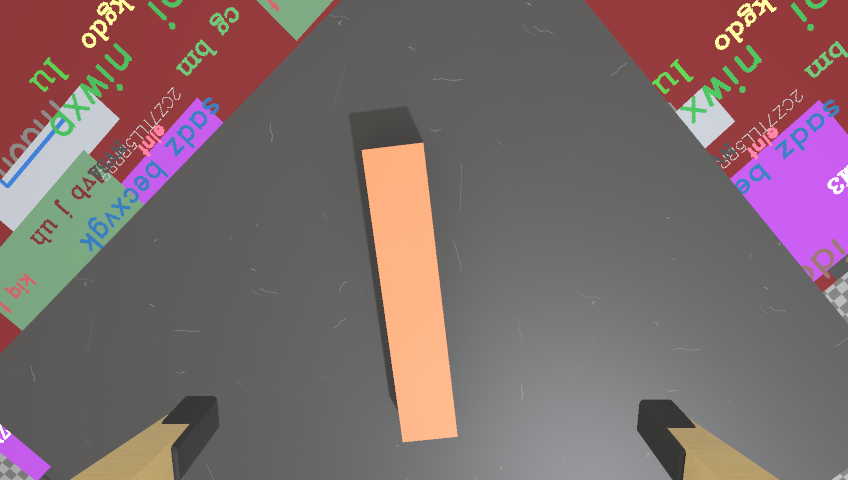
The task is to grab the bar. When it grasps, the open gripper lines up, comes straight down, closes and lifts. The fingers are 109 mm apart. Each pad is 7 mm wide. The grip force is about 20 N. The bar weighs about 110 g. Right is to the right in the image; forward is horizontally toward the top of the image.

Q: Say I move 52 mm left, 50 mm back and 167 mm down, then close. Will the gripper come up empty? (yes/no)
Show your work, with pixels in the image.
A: Open fingertips: [251, 341] and [432, 342]
Their height above the table: 6 mm
Way in: a finger hits the bar at [434, 360].
Answer: yes

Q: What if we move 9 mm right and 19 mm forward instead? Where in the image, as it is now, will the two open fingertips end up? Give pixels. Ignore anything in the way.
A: [249, 344] and [680, 347]

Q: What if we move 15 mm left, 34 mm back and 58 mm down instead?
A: [248, 412] and [530, 414]

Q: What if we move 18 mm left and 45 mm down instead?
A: [220, 343] and [533, 345]

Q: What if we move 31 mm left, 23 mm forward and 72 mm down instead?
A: [211, 261] and [489, 262]

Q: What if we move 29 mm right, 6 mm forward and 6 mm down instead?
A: [334, 380] and [739, 383]

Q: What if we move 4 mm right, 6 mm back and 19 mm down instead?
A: [260, 396] and [624, 398]

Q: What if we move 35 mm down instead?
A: [262, 355] and [594, 358]

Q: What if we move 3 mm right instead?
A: [228, 411] and [647, 414]
